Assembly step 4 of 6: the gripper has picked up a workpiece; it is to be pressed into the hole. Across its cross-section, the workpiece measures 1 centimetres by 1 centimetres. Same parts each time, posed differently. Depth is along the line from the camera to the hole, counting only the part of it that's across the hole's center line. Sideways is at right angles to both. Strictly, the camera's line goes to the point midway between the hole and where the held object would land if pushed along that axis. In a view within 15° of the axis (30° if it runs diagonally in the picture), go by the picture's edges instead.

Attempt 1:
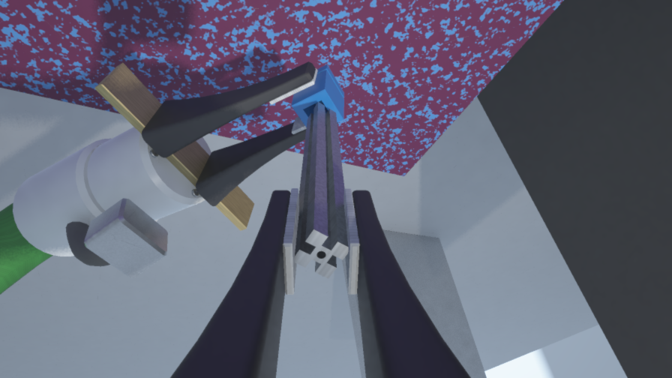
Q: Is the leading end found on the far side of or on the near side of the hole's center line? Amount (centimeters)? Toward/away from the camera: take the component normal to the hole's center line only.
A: near side, 0.17 cm

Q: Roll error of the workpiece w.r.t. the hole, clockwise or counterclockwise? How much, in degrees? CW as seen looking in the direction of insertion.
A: counterclockwise, 28.7 deg

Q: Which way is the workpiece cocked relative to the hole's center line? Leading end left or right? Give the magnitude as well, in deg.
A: left, 1.4 deg
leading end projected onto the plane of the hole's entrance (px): [322, 110]
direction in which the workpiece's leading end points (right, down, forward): [-0.03, -0.45, 0.89]

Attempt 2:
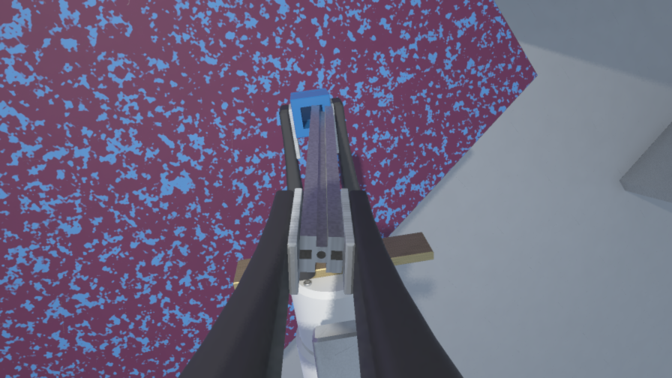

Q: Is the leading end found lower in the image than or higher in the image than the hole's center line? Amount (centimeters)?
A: higher, 0.07 cm

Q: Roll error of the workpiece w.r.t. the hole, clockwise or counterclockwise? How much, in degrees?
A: clockwise, 10.3 deg

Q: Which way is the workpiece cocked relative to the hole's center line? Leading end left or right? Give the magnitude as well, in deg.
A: right, 3.3 deg
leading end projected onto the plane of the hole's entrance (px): [321, 115]
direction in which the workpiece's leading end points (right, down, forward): [-0.03, -0.45, 0.89]

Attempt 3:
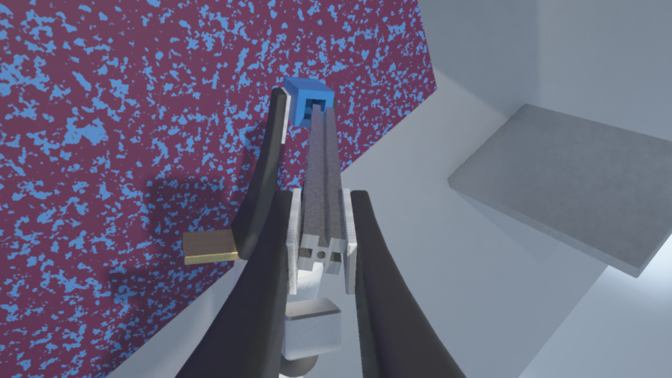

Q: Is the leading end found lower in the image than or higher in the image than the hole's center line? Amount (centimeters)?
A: 0.00 cm

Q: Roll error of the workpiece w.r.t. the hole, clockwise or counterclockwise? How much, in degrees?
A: clockwise, 1.7 deg

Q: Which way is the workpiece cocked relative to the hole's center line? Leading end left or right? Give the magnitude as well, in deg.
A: right, 19.5 deg
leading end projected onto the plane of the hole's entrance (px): [314, 109]
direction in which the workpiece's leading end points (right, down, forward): [-0.03, -0.45, 0.89]

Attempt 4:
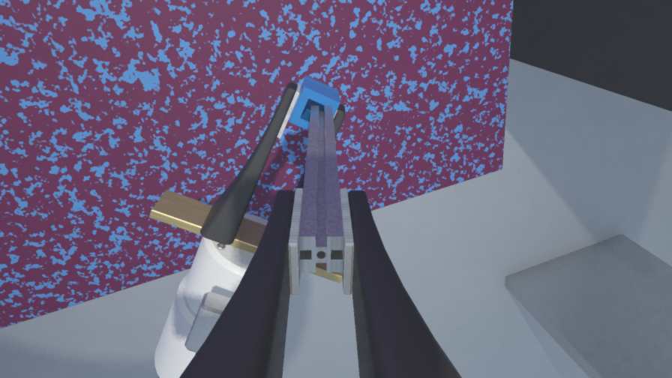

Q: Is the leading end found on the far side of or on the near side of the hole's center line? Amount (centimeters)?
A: far side, 0.11 cm

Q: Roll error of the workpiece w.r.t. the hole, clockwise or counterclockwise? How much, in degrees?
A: counterclockwise, 23.8 deg

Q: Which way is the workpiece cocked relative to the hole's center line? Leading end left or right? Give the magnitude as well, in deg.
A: right, 0.1 deg
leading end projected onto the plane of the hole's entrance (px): [321, 115]
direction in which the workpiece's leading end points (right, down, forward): [-0.03, -0.45, 0.89]

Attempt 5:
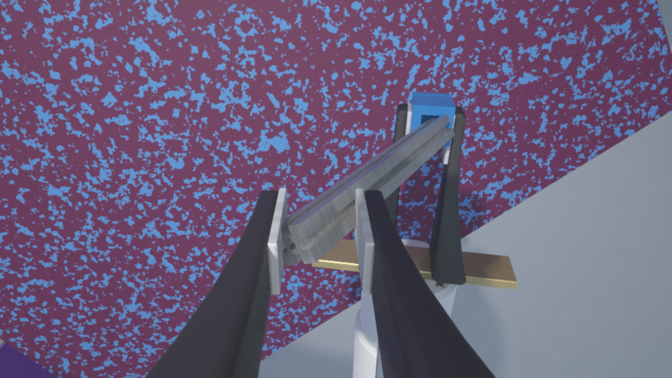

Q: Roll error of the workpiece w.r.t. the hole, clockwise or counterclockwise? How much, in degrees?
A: counterclockwise, 26.4 deg

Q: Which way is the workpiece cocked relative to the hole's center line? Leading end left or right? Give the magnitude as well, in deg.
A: right, 20.7 deg
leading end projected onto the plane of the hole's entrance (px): [440, 124]
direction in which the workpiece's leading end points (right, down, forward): [0.51, -0.37, 0.78]

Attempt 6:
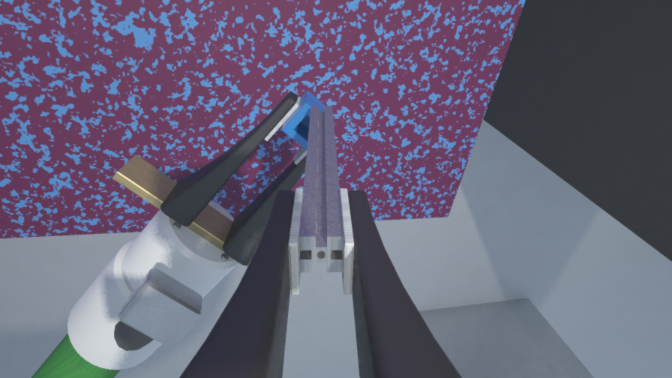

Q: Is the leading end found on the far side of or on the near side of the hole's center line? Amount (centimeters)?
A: near side, 0.91 cm

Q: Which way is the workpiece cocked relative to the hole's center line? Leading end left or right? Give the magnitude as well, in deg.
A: right, 0.1 deg
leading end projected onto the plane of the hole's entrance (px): [321, 111]
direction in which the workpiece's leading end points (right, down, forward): [-0.03, -0.45, 0.89]

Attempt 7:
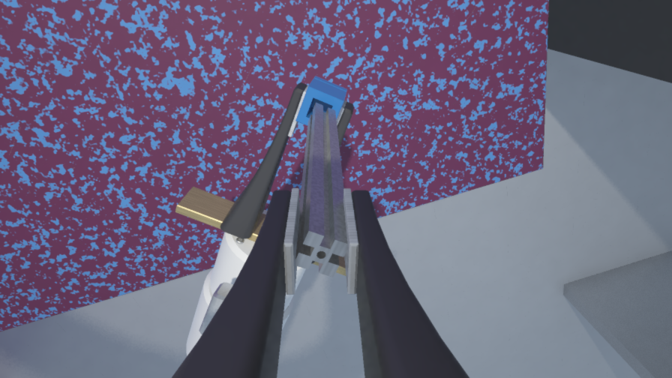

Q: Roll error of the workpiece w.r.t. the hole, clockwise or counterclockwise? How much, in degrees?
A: clockwise, 1.0 deg

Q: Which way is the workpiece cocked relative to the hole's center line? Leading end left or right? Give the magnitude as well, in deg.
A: left, 6.2 deg
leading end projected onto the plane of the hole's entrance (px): [323, 111]
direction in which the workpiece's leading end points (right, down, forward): [-0.03, -0.45, 0.89]
